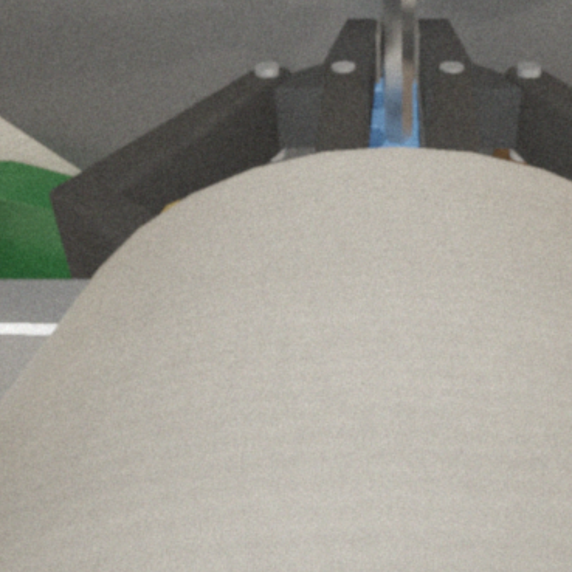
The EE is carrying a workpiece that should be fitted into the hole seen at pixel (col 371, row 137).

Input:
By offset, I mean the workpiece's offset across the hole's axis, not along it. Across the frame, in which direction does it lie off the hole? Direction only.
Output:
right

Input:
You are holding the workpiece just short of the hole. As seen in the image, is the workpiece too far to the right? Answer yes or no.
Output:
Yes

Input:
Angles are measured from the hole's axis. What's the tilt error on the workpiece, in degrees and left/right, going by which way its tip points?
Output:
1.7° left

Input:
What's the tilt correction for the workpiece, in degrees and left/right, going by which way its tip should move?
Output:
1.7° right

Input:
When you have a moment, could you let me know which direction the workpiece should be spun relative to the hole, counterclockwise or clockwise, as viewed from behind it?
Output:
Counterclockwise

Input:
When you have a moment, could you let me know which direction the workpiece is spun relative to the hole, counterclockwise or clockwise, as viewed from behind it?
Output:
Clockwise
